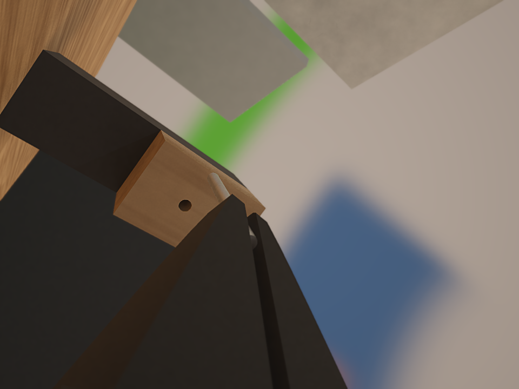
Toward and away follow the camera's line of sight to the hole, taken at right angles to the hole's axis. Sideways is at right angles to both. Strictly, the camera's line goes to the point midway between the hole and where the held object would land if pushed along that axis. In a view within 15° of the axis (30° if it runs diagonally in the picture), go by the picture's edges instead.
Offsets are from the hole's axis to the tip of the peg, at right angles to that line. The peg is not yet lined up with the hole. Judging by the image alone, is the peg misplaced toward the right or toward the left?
Toward the right

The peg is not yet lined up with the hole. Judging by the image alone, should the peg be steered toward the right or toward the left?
Toward the left

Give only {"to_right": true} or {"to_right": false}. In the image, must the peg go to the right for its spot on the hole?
{"to_right": false}

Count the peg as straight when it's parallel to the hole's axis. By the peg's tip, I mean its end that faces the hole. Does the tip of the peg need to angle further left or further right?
Further left

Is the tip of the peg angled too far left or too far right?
Too far right

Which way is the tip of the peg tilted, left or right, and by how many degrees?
Right, 2.0 degrees

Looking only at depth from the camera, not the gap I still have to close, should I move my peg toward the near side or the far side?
Toward the far side.

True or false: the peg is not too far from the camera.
True
